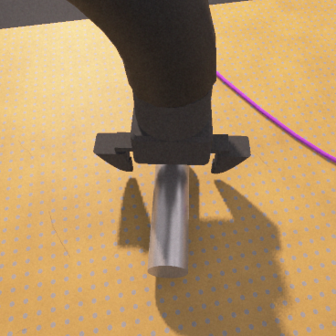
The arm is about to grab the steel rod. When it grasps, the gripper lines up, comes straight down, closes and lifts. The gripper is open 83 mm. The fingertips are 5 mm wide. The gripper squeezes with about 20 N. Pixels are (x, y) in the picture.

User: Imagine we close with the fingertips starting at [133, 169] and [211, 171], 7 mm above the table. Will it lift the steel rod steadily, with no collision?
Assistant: No.
